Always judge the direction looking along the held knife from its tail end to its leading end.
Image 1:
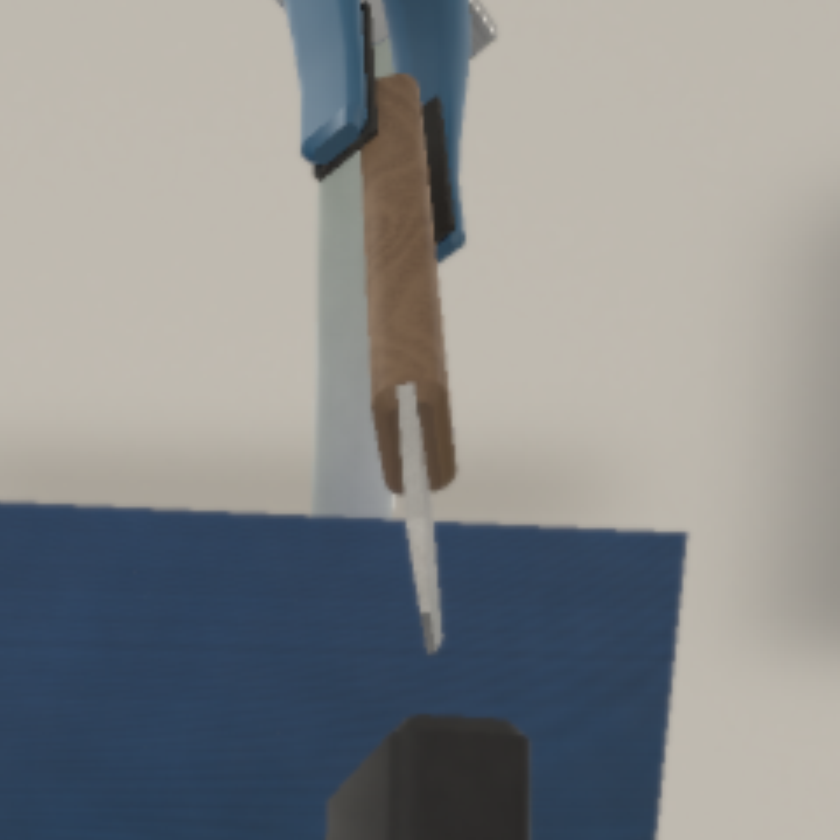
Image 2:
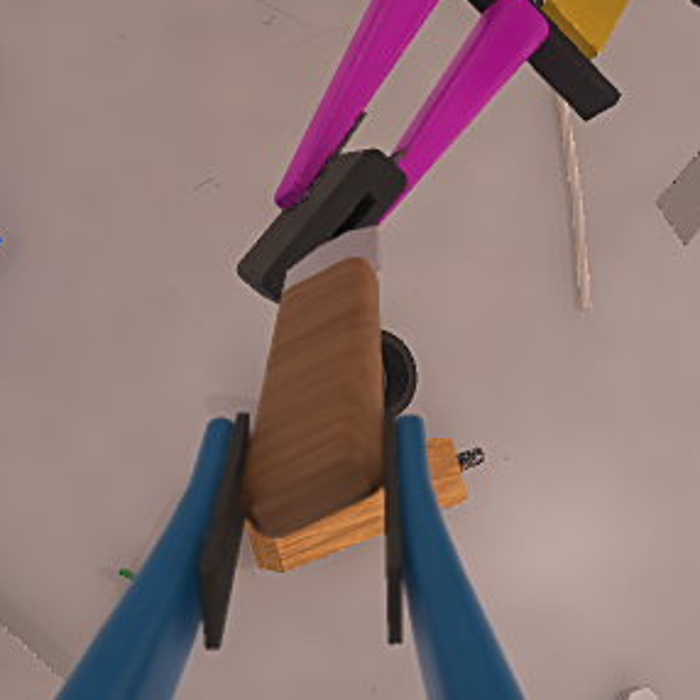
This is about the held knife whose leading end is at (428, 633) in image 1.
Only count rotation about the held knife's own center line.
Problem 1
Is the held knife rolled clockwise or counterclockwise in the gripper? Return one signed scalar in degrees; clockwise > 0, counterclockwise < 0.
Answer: -28
